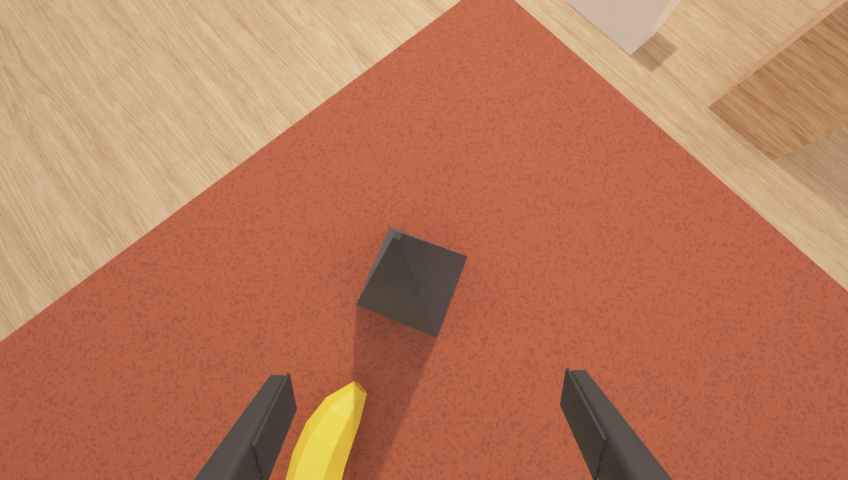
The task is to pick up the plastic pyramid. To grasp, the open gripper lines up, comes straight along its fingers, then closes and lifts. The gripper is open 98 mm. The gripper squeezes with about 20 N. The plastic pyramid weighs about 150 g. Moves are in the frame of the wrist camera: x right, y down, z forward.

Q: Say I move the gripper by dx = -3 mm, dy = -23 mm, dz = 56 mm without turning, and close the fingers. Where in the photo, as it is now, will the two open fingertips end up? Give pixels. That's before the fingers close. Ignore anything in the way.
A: (326, 301) and (514, 298)

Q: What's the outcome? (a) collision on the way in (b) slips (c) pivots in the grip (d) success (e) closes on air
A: b

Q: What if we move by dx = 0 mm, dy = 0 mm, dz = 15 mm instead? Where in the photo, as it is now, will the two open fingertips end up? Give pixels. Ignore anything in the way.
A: (306, 375) and (548, 371)

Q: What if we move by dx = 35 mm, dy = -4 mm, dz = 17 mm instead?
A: (392, 364) and (631, 360)

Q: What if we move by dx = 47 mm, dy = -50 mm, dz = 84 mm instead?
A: (423, 248) and (586, 245)

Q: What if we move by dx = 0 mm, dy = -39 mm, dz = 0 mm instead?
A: (293, 284) and (562, 279)

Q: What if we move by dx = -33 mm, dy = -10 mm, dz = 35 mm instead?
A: (249, 337) and (461, 334)

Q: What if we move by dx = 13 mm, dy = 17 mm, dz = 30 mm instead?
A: (346, 401) and (564, 397)

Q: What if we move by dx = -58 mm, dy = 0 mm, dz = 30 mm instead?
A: (190, 362) and (408, 358)
